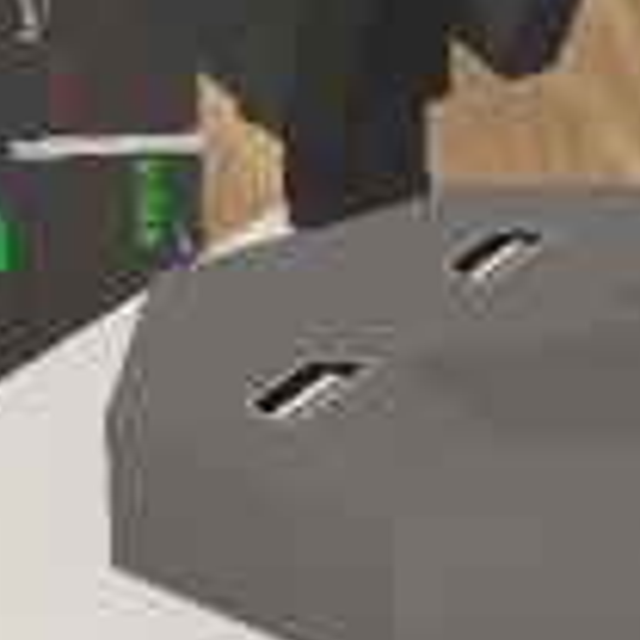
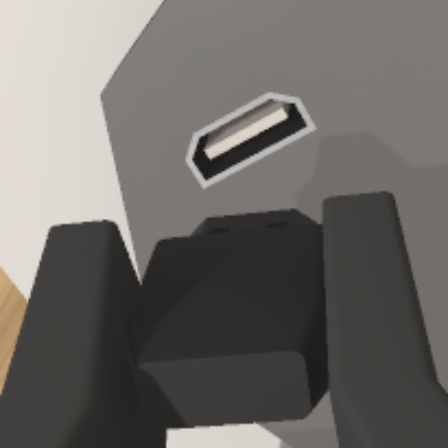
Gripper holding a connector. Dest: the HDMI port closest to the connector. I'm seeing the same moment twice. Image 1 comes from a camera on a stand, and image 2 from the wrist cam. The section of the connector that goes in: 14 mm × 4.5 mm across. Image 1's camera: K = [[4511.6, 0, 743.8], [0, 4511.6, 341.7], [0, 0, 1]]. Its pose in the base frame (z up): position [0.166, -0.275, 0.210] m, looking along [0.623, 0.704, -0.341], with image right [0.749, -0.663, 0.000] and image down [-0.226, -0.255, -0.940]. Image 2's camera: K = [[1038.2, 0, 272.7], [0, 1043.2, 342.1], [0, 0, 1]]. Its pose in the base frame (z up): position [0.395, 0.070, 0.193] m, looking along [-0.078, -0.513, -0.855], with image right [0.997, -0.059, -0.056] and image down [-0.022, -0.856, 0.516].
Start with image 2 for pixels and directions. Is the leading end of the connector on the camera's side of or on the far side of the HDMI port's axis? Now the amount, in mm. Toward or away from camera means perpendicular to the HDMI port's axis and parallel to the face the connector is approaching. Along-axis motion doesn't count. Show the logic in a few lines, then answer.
Image 2: tip at (254, 231), HDMI port at (245, 136)
Image 1: tip at (351, 209), HDMI port at (306, 386)
Let g be the gap along the axis, d the offset away from image 2's camera, and s the offset to the right in image 2
s ≈ 3.1 mm
In image 2 it looks 9.7 mm out along the axis: 0.35 g + 0.94 d - 0.03 s = 9.7
In image 1 it looks 15.0 mm out along the axis: 0.94 g - 0.33 d + 0.13 s = 15.0
Solving: g = 17.0 mm, d = 4.1 mm
So: 4.1 mm to the far side
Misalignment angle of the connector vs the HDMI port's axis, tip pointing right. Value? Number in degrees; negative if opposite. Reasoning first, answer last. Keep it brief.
Tip at (254, 231)
30 mm back along its center line: (226, 376)
If it were straight, that would be at (228, 380)
The difference has a component of 3.5 px left
At about 11.69 px/mm, that's 3.5 / 11.69 = 0.3 mm
Its rear end leans asin(0.3 / 30) = 1° that way, so its tip points right
So: 1
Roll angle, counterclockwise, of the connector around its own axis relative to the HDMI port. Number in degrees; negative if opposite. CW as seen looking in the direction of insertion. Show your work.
Across its tip, its midline runs from (191, 237) to (317, 224)
Matched to the HDMI port, that would run from (200, 258) to (309, 202)
So it's rolled about 22° clockwise
So: -22
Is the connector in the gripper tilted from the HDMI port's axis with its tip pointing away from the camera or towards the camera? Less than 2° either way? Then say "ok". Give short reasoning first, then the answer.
If it were straight, the connector would be seen about 25° from end-on
It's seen about 25° from end-on
Its rear end leans 25 - 25 = 0°
So: ok
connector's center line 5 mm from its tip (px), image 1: (349, 153)
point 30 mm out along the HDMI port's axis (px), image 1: (294, 56)
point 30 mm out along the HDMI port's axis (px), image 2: (220, 243)
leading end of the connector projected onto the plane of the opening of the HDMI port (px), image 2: (263, 172)
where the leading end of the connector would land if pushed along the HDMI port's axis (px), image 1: (357, 395)
